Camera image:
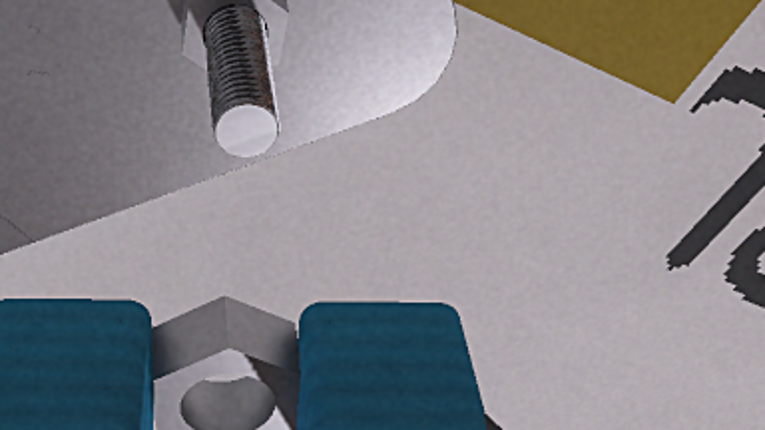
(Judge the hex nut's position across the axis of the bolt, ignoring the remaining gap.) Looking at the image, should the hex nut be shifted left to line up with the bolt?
No
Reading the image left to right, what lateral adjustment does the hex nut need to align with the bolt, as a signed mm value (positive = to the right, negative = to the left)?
+3 mm
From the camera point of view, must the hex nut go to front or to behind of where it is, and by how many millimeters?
To behind, 4 mm
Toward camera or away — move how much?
4 mm away from the camera.
